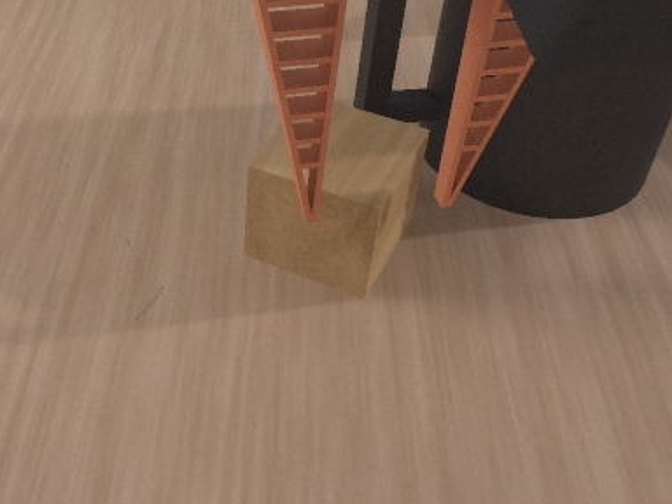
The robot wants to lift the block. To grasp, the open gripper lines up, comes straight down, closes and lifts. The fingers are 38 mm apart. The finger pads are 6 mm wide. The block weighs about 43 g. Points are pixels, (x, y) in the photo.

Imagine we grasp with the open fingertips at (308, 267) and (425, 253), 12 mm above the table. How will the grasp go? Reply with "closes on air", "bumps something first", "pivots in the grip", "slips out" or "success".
slips out
